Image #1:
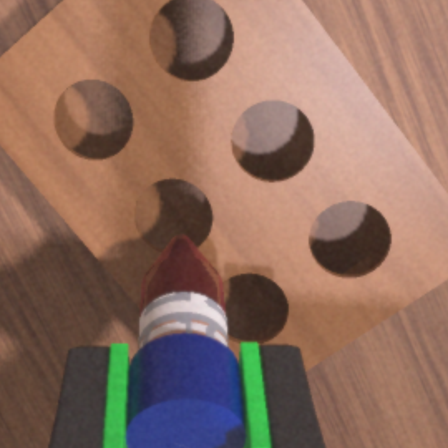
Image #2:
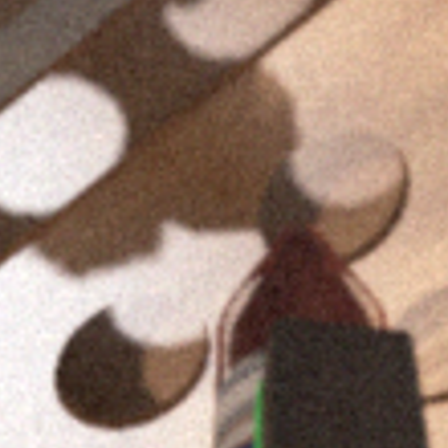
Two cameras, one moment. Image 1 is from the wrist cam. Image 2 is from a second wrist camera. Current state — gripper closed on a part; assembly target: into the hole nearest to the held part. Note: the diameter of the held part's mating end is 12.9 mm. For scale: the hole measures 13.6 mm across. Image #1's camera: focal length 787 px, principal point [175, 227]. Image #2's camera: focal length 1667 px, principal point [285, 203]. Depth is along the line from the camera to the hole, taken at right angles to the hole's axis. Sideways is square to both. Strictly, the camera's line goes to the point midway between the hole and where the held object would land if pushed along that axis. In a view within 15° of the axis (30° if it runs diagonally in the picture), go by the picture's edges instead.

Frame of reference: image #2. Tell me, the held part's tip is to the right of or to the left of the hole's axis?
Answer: left
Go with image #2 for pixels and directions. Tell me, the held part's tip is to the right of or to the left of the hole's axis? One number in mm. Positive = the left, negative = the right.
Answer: +4
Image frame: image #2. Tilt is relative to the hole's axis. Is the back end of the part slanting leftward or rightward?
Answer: It slants leftward.
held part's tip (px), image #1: [180, 242]
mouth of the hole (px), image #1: [173, 217]
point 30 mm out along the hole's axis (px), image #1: [145, 279]
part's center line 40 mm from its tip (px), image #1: [185, 436]
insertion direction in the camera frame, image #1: [0.12, -0.29, 0.95]
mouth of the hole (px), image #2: [335, 203]
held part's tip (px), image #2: [300, 237]
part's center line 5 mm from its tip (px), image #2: [301, 277]
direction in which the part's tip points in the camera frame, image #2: [-0.01, -0.61, 0.79]
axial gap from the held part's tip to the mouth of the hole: 2 mm
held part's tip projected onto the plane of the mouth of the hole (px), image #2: [290, 224]
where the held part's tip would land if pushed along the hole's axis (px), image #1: [182, 238]
